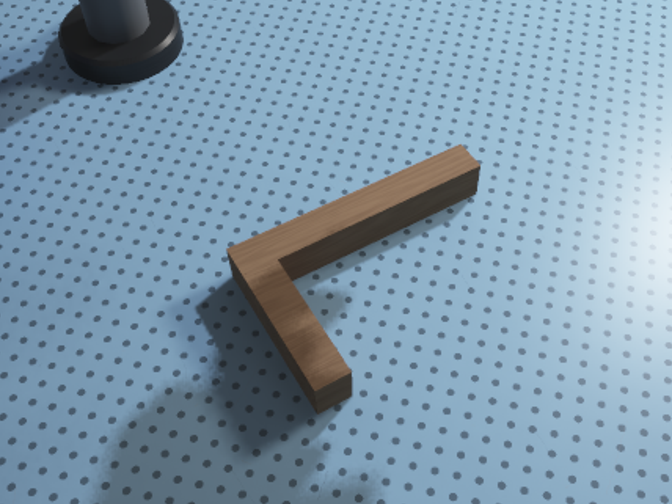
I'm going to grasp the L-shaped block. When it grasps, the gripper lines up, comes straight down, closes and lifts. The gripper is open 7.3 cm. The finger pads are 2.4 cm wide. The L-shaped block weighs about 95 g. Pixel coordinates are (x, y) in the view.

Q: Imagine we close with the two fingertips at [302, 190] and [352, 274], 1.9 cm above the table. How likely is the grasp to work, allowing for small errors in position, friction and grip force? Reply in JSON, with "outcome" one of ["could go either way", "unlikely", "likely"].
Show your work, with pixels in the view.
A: Way in: clear.
The fingers overlap it by 0.8 cm from their tips.
Width at the pads: 2.3 cm
Once gripped, the pads press on it head-on.
Weight: about 95 g
Center of mass: [338, 256], 1.9 cm horizontally from the middle of where it's gripped
The pads can hold that.
Answer: {"outcome": "likely"}
